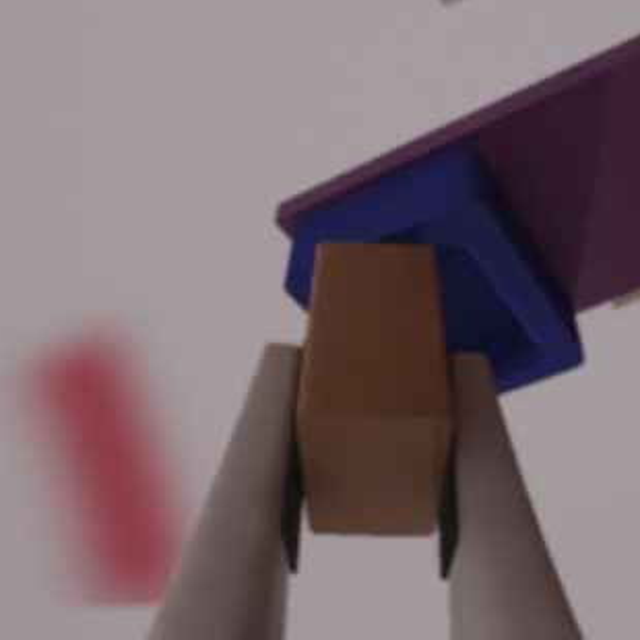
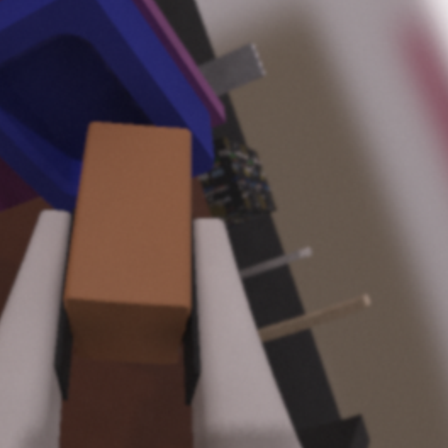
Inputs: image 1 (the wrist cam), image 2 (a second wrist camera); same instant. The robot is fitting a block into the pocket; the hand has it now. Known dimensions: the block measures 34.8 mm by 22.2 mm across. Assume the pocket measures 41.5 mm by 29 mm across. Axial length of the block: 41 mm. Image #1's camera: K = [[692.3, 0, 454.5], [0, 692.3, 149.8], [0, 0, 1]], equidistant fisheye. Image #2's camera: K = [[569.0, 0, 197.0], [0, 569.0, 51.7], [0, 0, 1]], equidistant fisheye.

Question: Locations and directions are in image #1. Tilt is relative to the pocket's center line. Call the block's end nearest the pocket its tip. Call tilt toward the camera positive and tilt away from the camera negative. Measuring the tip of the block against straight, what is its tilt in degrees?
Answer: -6°
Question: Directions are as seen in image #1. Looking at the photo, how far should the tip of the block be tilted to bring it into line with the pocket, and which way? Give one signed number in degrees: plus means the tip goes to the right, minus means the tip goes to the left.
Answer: 2°
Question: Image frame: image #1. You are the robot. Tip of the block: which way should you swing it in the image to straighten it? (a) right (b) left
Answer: a
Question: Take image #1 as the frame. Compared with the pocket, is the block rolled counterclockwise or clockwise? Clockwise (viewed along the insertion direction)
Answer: clockwise
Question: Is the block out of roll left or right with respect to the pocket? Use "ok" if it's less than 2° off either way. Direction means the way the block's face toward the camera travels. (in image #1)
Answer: right
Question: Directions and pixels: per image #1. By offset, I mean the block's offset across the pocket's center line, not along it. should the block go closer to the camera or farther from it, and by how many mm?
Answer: farther from the camera, 11 mm
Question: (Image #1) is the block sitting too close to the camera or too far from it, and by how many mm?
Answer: too close to the camera, 11 mm
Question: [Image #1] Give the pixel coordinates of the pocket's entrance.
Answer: (444, 329)
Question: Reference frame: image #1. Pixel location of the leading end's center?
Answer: (373, 312)
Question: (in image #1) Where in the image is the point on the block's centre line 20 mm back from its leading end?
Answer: (373, 386)
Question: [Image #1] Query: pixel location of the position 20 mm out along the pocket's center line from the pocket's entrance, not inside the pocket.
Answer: (448, 405)
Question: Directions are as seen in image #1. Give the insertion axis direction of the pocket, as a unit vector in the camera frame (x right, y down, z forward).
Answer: [-0.05, -0.57, 0.82]
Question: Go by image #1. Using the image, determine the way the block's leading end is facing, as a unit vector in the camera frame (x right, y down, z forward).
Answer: [-0.08, -0.47, 0.88]
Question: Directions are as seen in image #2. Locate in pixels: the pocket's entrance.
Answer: (74, 125)
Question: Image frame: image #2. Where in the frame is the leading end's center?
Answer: (137, 172)
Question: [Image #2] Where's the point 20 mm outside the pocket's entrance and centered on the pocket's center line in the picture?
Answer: (63, 189)
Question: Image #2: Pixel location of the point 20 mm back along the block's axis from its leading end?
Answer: (132, 245)
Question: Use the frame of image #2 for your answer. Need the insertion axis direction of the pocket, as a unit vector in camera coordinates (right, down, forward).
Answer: [-0.05, -0.57, 0.82]
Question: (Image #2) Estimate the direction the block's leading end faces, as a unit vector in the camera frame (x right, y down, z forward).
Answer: [-0.01, -0.66, 0.75]
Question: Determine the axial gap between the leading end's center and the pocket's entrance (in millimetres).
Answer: 5
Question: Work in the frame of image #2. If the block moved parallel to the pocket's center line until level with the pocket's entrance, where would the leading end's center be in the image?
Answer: (138, 158)
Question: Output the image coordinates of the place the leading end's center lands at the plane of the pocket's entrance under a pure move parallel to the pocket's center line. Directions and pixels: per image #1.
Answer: (374, 295)
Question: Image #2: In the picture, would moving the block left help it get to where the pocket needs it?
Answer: Yes
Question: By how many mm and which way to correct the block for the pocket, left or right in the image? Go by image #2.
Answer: 16 mm left
